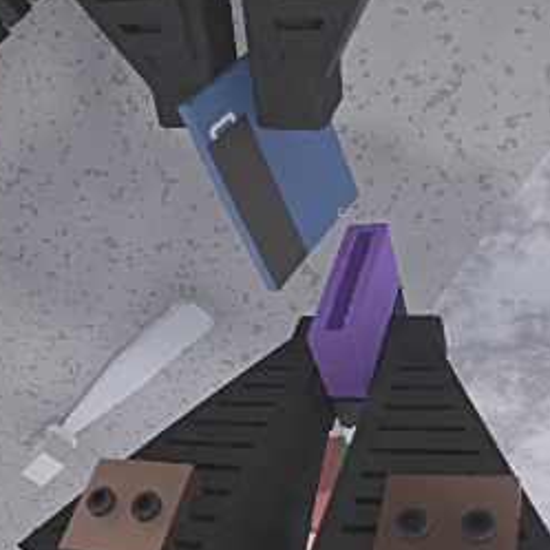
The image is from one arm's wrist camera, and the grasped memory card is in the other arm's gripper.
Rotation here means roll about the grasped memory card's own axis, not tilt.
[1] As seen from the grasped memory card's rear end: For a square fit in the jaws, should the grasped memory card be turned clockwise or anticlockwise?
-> Anticlockwise
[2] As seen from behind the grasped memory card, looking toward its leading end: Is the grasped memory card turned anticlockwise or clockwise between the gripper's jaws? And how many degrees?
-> 19 deg clockwise
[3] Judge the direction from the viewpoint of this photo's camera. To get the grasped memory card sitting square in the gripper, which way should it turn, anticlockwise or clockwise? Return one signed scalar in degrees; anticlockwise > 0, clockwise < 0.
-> +19
